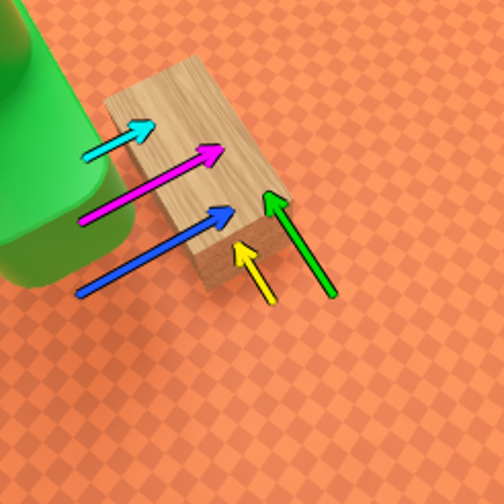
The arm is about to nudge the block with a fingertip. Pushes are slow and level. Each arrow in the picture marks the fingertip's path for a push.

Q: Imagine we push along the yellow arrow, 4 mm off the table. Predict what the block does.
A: It slides along with almost no turn.
